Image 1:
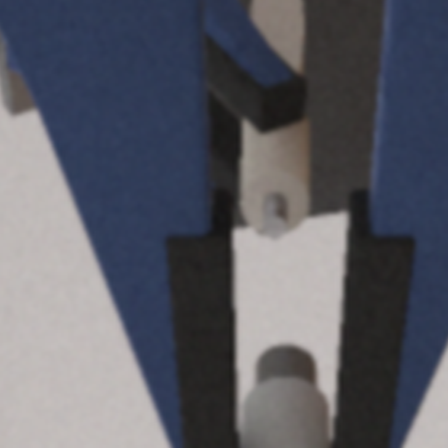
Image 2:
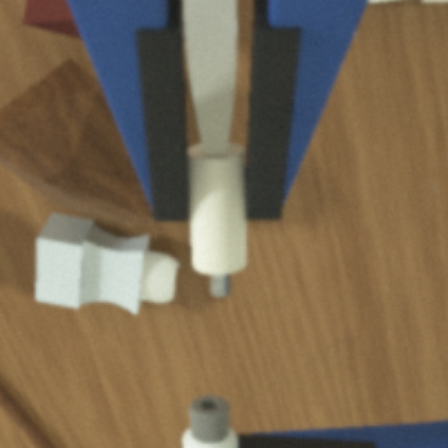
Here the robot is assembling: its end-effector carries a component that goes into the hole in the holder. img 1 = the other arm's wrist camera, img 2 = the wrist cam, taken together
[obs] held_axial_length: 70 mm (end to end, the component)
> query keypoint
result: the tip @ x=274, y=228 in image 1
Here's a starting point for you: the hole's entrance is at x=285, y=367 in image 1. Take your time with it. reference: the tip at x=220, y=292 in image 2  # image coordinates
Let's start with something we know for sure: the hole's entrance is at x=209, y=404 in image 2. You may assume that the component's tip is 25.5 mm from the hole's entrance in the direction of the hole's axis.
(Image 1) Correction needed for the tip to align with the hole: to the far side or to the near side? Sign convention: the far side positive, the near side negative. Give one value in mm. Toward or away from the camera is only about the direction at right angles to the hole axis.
2.2
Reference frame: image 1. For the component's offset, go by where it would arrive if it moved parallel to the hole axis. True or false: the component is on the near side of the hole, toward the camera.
True
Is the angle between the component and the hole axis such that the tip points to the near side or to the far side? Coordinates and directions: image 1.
Near side
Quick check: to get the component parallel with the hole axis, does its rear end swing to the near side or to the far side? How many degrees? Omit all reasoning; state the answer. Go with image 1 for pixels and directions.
2° to the near side
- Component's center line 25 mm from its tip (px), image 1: x=275, y=128
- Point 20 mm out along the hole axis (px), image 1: x=286, y=267
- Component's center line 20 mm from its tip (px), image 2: x=216, y=185
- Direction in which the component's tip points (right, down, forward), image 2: [0.05, 0.83, 0.56]
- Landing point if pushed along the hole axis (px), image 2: x=220, y=409
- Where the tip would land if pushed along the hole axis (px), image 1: x=273, y=353
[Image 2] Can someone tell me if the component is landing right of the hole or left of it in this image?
It's landing right of it.
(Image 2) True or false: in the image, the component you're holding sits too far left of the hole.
False
